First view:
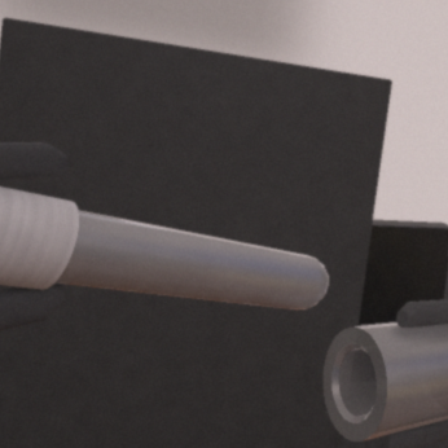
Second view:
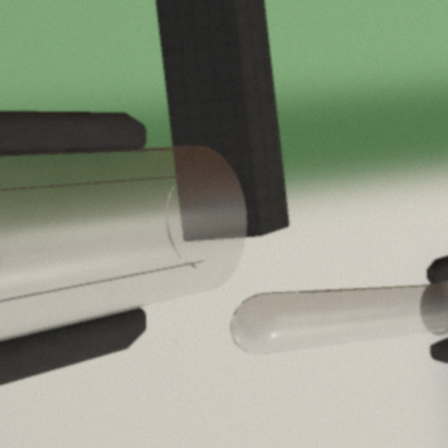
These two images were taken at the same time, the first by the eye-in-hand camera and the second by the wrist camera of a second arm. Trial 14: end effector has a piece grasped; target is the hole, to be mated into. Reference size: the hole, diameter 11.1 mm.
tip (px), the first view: (321, 285)
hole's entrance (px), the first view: (353, 382)
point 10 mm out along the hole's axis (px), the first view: (301, 391)
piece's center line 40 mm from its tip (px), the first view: (61, 245)
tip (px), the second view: (235, 326)
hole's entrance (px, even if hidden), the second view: (198, 218)
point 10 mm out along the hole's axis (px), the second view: (267, 209)
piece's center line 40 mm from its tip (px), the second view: (437, 307)
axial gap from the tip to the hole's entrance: 7 mm
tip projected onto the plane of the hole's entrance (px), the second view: (183, 341)
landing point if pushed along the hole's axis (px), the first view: (357, 284)
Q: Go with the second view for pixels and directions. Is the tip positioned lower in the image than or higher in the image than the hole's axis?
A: lower
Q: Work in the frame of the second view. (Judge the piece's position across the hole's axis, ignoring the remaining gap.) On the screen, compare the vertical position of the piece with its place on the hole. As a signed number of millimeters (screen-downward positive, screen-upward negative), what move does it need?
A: -15 mm
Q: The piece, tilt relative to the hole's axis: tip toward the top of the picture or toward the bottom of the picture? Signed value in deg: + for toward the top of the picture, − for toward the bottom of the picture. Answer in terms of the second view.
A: 10.8
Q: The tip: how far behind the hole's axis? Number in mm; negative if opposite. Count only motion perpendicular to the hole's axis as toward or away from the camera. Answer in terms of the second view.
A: 7
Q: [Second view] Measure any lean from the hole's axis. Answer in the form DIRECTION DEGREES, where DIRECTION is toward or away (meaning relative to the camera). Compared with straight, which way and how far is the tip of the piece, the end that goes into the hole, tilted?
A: away 2.8
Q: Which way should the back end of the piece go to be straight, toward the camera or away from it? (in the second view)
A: Away from the camera, by 2.8°.
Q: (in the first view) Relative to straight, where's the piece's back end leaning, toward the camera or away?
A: It's leaning toward the camera.
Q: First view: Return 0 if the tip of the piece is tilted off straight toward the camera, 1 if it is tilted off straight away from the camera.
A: 1
